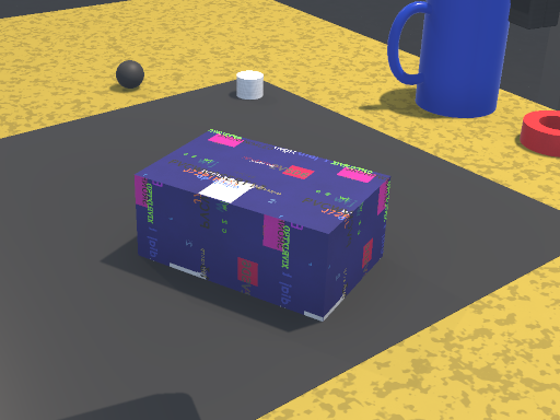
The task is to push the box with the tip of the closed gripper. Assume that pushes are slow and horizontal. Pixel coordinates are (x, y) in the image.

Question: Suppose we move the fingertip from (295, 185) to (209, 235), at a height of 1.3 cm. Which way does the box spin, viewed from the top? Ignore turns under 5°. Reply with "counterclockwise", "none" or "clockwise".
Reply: counterclockwise
